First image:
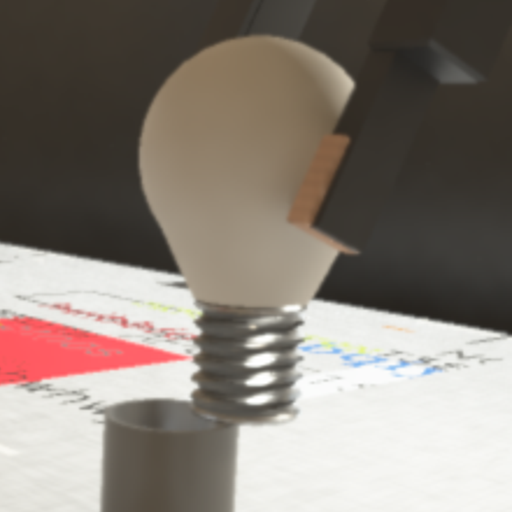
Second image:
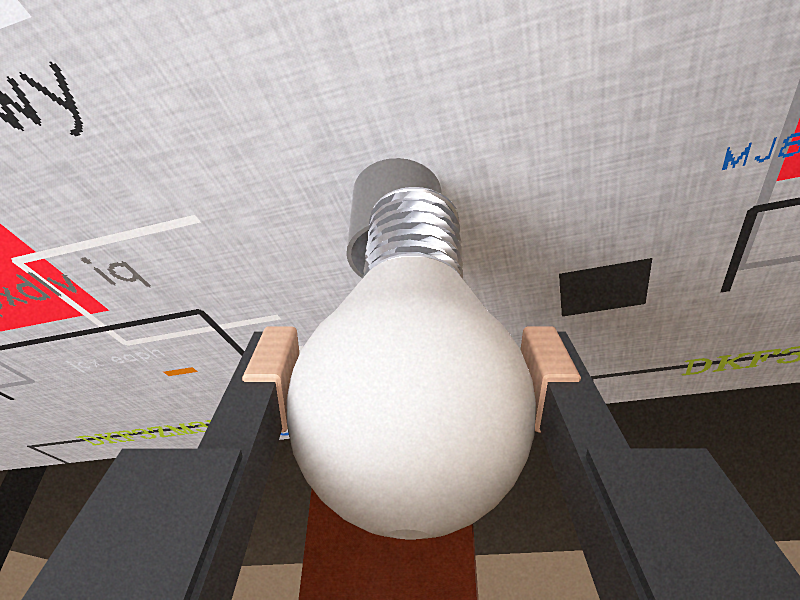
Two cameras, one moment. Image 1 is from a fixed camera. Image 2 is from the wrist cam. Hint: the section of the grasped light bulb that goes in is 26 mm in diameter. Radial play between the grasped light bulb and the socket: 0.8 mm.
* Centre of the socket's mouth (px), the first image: (172, 414)
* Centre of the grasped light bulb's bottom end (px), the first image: (244, 413)
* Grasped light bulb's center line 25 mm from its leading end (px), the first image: (250, 303)
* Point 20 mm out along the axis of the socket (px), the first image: (176, 326)
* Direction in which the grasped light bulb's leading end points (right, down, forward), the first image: [-0.04, 0.99, 0.13]
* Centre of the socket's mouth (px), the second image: (395, 256)
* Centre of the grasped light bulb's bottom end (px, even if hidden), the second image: (414, 220)
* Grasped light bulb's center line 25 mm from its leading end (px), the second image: (412, 288)
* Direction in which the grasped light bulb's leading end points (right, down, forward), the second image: [0.03, -0.79, 0.61]
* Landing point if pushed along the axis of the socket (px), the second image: (414, 219)
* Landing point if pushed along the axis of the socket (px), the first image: (244, 415)
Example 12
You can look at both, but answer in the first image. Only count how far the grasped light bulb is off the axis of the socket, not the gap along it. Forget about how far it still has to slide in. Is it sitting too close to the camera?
No
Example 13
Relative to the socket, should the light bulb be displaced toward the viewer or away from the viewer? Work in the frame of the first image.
Toward the viewer
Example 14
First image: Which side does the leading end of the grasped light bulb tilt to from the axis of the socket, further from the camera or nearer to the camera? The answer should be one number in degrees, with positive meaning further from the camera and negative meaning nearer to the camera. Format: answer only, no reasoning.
-1
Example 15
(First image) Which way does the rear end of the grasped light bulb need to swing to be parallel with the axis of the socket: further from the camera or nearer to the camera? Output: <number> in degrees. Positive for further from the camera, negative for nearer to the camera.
-1
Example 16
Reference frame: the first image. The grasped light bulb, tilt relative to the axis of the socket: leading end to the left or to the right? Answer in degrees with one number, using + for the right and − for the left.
1
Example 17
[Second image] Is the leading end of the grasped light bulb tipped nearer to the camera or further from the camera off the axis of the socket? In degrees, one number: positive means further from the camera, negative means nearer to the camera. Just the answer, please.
0
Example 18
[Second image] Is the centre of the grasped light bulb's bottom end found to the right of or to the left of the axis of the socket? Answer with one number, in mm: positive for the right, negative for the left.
5
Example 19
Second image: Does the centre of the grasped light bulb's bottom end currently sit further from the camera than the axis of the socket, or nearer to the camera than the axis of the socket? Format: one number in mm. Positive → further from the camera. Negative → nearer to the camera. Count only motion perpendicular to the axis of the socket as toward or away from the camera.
-16
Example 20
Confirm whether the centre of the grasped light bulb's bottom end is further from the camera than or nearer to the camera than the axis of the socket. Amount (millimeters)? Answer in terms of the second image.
Nearer, 16 mm
